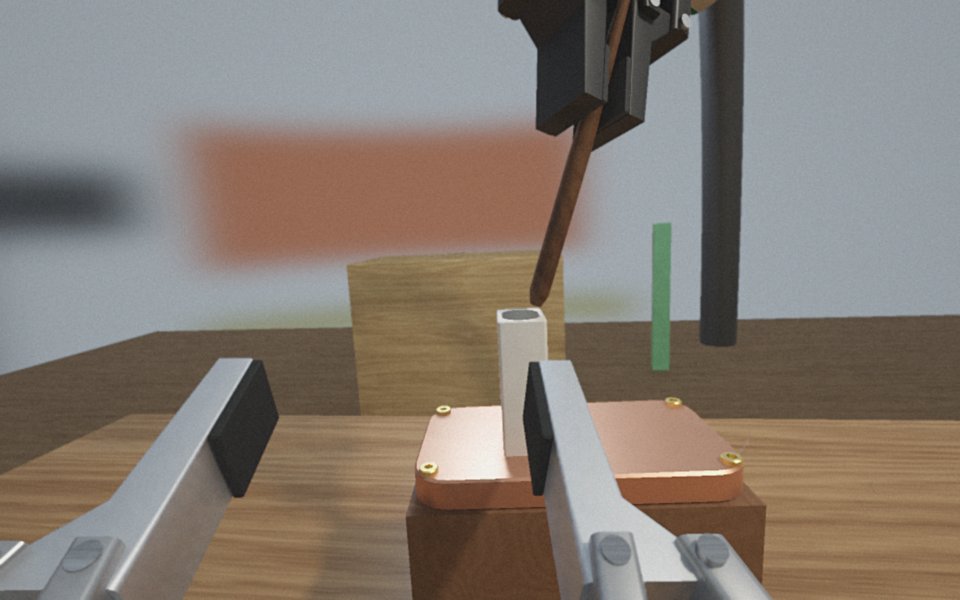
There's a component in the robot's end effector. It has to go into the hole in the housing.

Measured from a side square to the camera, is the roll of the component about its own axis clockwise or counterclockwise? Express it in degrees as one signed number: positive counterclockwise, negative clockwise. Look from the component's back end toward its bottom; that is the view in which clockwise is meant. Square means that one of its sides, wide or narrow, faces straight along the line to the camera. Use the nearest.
+9
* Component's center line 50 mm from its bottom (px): [579, 153]
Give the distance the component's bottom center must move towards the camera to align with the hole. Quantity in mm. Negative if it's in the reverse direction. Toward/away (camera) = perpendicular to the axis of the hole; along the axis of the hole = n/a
+0.8
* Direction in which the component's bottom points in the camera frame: [-0.26, 0.95, 0.14]
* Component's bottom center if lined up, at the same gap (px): [519, 305]
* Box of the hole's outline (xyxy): [501, 309, 539, 320]
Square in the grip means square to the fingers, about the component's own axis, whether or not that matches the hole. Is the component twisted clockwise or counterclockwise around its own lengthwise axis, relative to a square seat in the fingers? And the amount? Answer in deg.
Clockwise, 25 degrees
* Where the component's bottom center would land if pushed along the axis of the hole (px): [535, 313]
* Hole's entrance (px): [520, 314]
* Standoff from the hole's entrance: 3.0 mm
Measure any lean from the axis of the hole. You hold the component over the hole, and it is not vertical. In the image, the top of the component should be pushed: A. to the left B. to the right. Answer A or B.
A
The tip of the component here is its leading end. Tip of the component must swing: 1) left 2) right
2
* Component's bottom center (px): [535, 304]
